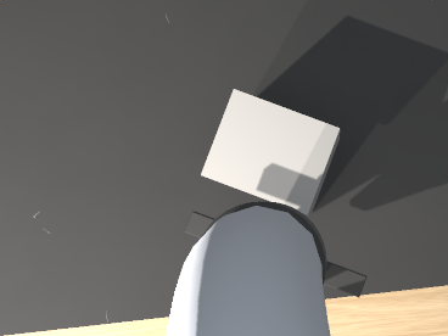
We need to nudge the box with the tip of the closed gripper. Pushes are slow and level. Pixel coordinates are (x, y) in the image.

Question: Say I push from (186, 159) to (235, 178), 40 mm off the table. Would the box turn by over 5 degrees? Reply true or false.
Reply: true
